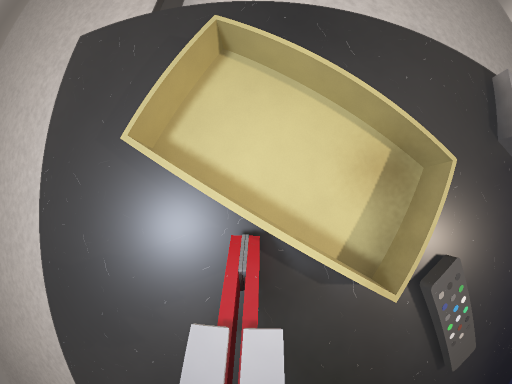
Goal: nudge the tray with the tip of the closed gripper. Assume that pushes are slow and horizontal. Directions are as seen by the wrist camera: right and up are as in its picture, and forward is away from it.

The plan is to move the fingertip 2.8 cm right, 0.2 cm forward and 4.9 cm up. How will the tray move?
It slides along with almost no turn.

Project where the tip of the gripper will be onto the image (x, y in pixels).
(288, 171)
